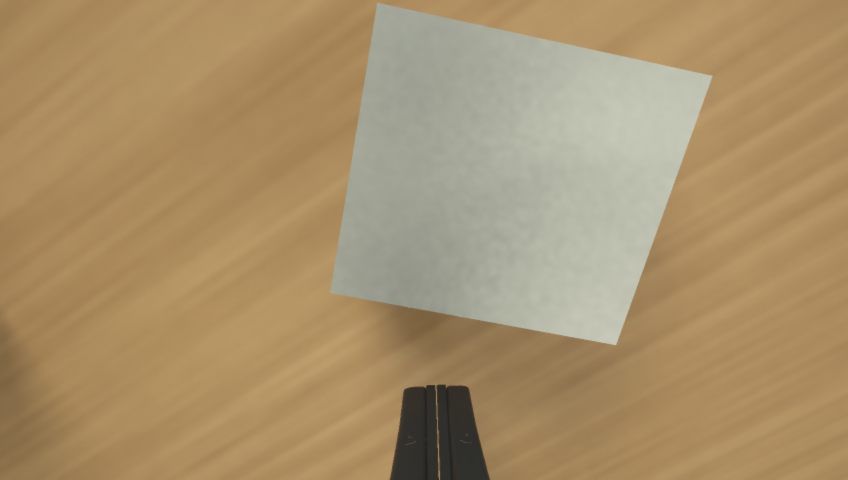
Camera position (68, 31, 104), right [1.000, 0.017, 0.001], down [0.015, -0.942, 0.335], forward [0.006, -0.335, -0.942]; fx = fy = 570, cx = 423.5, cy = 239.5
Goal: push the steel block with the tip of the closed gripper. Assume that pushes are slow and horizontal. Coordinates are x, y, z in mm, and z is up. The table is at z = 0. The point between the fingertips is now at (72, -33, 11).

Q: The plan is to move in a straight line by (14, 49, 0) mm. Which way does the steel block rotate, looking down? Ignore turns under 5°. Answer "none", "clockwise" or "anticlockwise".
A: anticlockwise

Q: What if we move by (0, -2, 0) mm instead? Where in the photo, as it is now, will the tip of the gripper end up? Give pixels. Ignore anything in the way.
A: (436, 405)

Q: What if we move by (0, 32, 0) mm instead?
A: (440, 238)

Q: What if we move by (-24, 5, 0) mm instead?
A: (310, 371)

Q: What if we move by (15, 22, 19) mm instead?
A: (547, 347)

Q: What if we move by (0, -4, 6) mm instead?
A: (436, 433)
